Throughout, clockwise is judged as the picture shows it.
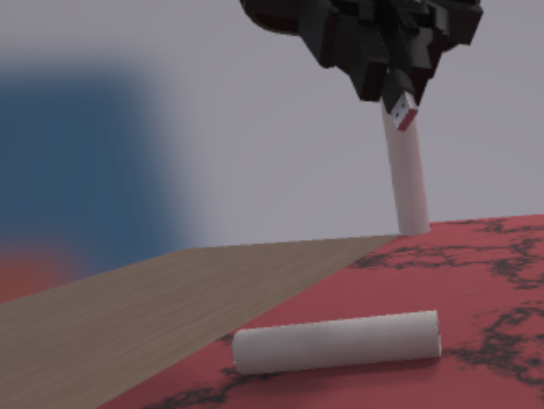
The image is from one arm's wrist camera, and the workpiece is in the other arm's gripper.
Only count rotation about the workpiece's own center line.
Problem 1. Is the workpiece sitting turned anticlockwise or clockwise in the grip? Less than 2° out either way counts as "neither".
Clockwise
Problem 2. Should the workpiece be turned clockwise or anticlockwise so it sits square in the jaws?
Anticlockwise
